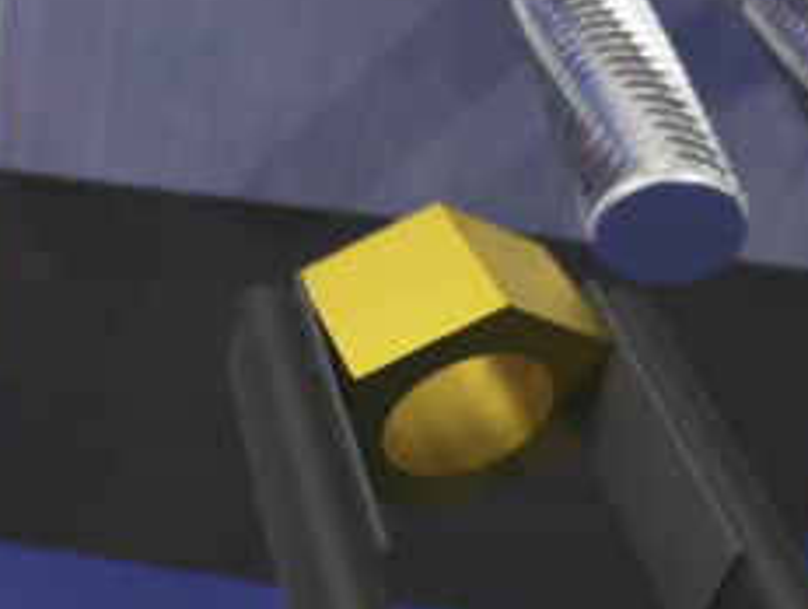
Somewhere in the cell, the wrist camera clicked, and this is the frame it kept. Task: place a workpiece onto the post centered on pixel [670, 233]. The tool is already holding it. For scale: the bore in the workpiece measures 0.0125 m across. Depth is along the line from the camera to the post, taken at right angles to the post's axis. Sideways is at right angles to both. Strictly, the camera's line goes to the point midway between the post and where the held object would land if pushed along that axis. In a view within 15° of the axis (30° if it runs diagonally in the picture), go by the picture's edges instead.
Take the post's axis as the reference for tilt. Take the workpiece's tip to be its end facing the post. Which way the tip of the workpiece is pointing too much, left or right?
It points too much to the left.
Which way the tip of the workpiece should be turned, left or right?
It should be turned to the right.
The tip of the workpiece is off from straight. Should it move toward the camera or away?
away
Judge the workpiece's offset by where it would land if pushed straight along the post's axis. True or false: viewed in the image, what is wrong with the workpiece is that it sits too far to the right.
False
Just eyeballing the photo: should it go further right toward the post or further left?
It should go further right.
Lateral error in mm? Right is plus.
-20 mm
